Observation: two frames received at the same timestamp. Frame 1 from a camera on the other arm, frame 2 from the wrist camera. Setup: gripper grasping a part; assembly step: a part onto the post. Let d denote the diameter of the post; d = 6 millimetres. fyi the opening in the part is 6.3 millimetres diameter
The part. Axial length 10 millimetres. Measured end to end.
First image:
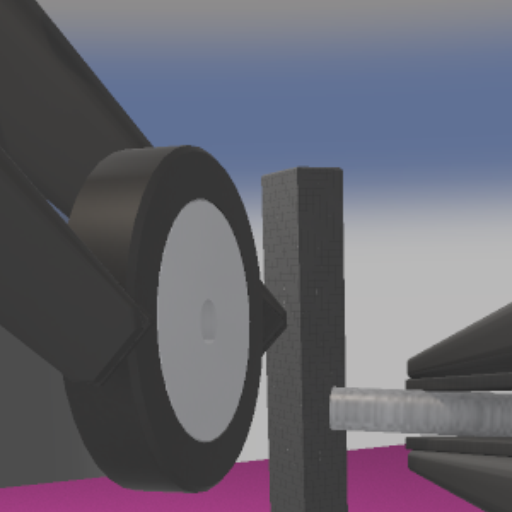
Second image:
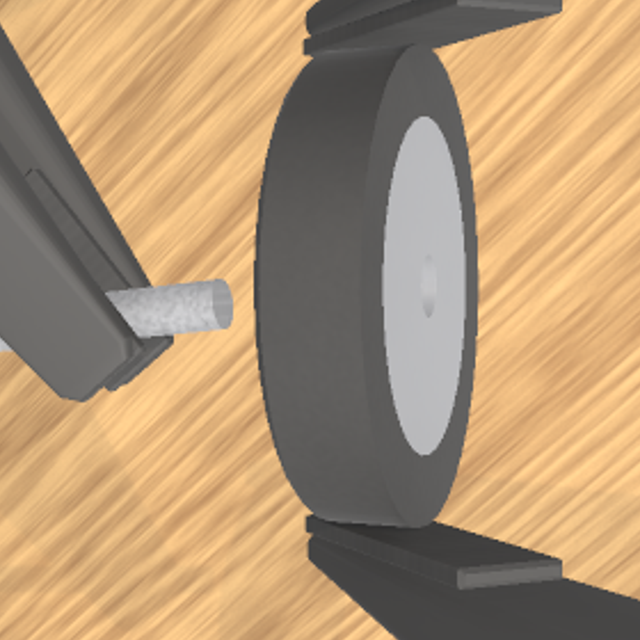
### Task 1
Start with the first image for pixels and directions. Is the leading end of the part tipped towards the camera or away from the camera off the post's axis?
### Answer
towards
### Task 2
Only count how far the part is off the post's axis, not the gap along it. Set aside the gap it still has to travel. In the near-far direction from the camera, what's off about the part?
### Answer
It's too near the camera.
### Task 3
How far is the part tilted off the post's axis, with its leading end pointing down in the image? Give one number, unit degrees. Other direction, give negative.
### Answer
-2
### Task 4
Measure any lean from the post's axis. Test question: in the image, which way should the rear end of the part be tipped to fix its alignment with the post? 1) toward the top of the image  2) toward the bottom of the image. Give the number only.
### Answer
1
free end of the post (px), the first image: (332, 408)
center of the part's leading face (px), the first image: (208, 322)
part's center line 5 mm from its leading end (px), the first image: (176, 322)
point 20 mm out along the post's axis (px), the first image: (194, 402)
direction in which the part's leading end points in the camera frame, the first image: [0.95, 0.02, -0.30]
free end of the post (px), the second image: (223, 303)
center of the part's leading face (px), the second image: (333, 286)
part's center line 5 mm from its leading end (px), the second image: (381, 286)
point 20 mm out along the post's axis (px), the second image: (387, 286)
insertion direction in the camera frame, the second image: [-0.88, 0.10, 0.47]
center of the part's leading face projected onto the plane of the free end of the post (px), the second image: (179, 303)
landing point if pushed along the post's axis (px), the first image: (334, 325)
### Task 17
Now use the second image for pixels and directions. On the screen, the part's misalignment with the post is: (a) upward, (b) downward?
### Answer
(a) upward
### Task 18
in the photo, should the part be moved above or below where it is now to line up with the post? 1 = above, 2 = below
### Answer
2
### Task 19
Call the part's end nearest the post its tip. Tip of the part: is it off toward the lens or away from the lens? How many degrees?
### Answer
Toward the lens, 2°
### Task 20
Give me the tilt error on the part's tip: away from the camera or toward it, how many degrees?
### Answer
Toward the camera, 2°
